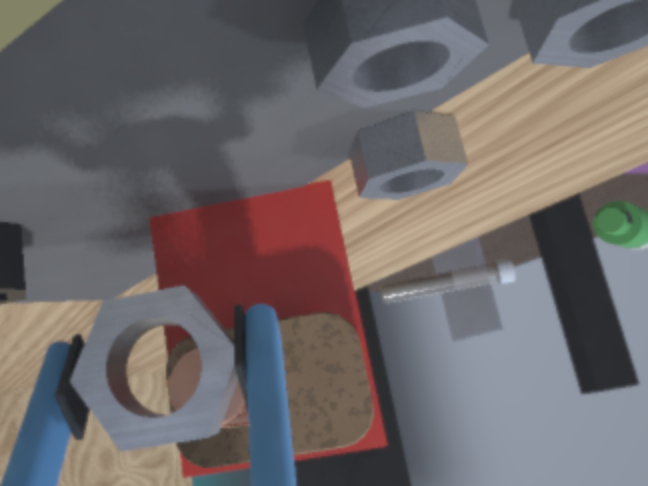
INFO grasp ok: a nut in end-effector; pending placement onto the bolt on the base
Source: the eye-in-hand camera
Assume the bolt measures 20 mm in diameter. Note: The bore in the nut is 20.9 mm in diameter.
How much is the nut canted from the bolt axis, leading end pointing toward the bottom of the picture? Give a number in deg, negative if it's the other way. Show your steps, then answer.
Leading end at [169, 369]
10 mm back along its center line: [160, 367]
If it were straight, that would be at [159, 366]
The difference has a component of 1.6 px toward the bottom of the picture
At about 4.58 px/mm, that's 1.6 / 4.58 = 0.3 mm
Its rear end leans asin(0.3 / 10) = 2° that way, so its leading end points toward the top of the picture
=> -2
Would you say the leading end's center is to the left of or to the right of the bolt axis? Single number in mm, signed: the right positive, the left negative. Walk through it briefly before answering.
Leading end at [169, 369], bolt at [207, 385]
Gap along the axis ≈ 1.0 mm
Pushed straight on, it lands at [171, 369]
Its miss has a component of 36.5 px to the left
Scale that way ≈ 4.15 px/mm
Offset = 36.5 / 4.15 = 8.8 mm
=> -8.8
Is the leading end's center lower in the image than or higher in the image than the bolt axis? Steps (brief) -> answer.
Leading end at [169, 369], bolt at [207, 385]
Gap along the axis ≈ 1.0 mm
Pushed straight on, it lands at [171, 369]
Its miss has a component of 16.5 px toward the top of the picture
Scale that way ≈ 4.33 px/mm
Offset = 16.5 / 4.33 = 3.8 mm
=> higher
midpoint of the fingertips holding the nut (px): [163, 340]
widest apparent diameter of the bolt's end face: 79 px
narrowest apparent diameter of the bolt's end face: 75 px
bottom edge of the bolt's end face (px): [206, 425]
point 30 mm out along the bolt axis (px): [178, 379]
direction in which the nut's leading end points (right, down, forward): [0.13, 0.22, 0.97]
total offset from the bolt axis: 9.6 mm
